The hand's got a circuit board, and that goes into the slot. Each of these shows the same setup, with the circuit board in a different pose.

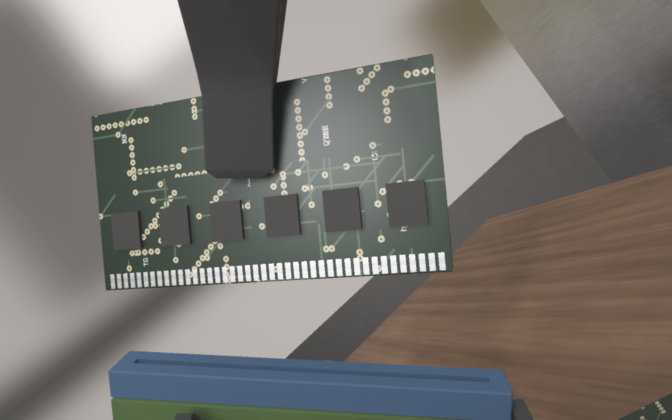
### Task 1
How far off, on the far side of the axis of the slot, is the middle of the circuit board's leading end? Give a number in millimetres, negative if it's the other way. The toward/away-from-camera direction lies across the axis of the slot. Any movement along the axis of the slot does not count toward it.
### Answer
-1.2

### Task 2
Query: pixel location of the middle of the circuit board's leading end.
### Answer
[261, 281]

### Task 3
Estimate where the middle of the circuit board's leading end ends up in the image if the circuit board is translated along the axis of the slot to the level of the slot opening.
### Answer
[264, 374]

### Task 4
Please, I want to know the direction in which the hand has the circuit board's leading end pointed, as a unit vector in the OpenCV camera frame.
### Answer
[0.09, 1.00, -0.02]

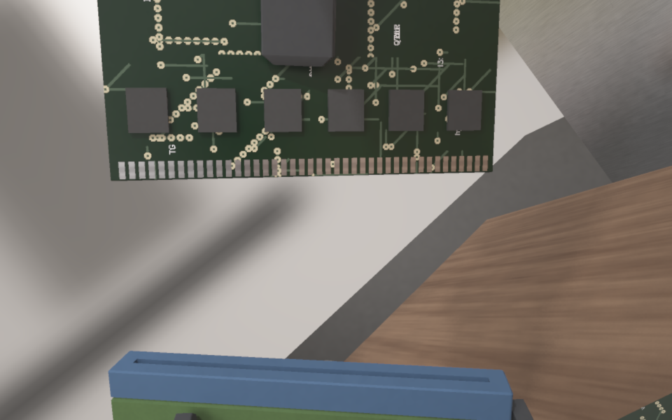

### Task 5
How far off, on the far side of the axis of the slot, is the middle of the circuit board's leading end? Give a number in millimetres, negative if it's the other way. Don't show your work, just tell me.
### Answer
1.2

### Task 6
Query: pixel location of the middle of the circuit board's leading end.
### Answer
[313, 176]

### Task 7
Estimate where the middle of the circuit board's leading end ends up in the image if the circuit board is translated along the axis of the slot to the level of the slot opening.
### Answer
[315, 367]

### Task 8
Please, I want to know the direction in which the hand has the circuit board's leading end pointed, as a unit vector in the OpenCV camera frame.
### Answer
[0.01, 0.99, 0.16]

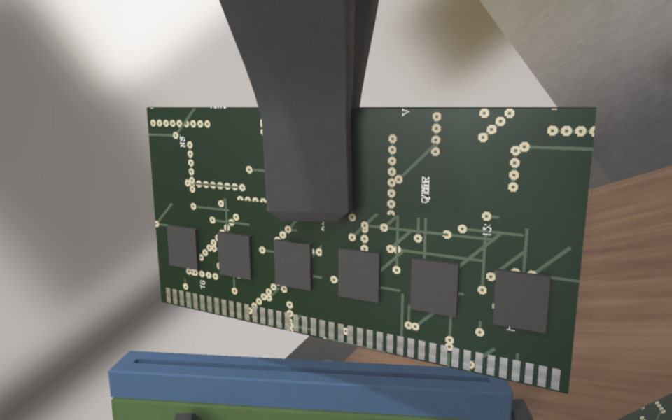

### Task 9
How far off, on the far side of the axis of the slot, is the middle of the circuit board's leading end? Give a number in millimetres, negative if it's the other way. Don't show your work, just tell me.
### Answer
-20.9

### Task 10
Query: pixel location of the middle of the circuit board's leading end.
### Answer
[328, 338]

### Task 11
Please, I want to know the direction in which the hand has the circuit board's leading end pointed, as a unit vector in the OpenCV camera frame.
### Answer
[0.00, 0.98, 0.21]

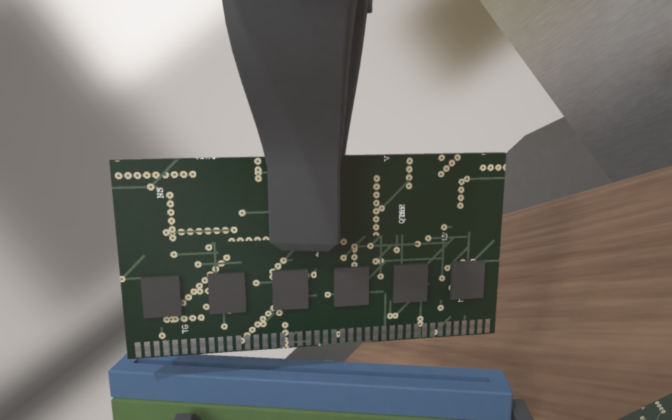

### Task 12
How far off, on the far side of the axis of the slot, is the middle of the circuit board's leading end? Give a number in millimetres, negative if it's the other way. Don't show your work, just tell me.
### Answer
-2.1

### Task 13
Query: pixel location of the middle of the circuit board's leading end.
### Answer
[320, 344]

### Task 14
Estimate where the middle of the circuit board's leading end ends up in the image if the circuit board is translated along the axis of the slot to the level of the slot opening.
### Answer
[320, 374]

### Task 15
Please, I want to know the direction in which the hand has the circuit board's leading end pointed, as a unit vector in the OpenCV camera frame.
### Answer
[0.00, 0.98, 0.21]
